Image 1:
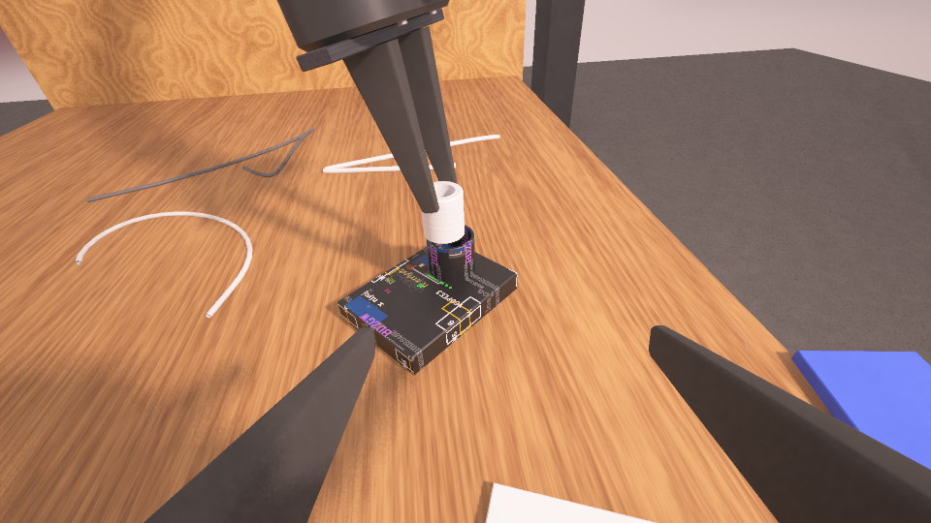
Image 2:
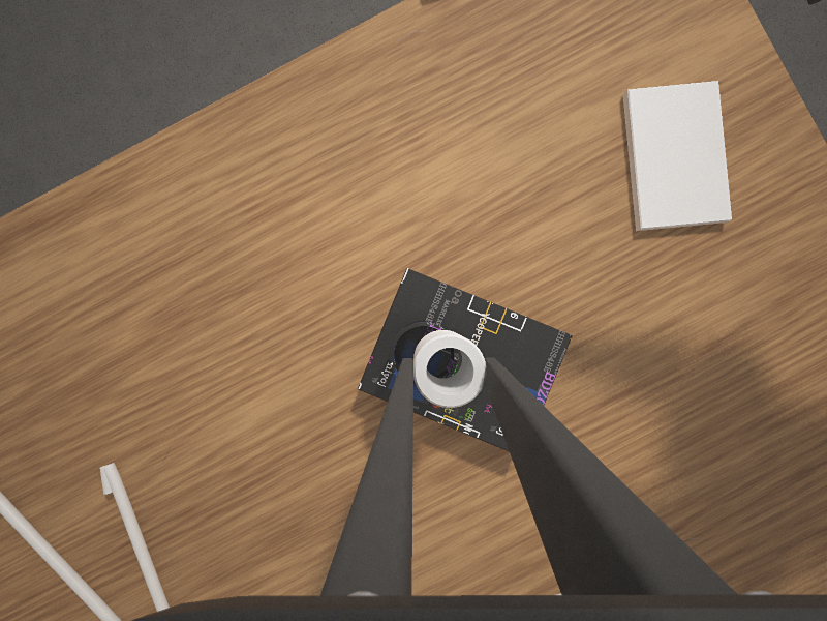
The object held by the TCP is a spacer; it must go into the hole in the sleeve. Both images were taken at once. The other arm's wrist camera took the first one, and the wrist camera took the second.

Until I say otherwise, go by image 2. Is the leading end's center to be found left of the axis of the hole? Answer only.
No

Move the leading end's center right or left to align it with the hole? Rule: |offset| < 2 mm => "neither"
Left
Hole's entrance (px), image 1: (450, 235)
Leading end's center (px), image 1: (444, 232)
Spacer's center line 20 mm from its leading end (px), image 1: (442, 205)
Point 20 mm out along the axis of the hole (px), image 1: (448, 209)
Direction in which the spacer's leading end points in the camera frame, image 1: [0.03, 0.78, 0.62]
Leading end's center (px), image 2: (443, 359)
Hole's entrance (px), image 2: (423, 356)
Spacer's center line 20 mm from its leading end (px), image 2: (447, 366)
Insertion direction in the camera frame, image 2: [0.01, 0.00, 1.00]
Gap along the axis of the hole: 8.0 mm
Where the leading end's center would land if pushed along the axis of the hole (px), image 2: (441, 357)
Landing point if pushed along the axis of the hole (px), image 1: (445, 241)
